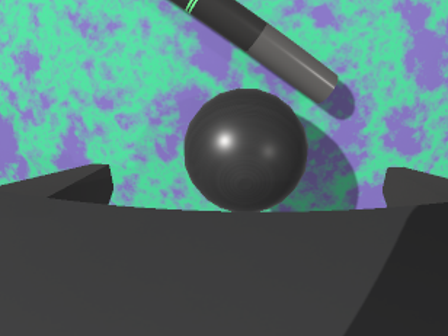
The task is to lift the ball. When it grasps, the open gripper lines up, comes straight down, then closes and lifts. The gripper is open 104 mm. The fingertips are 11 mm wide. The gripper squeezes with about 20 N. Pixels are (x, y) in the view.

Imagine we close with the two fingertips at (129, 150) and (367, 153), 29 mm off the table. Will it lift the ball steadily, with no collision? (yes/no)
yes
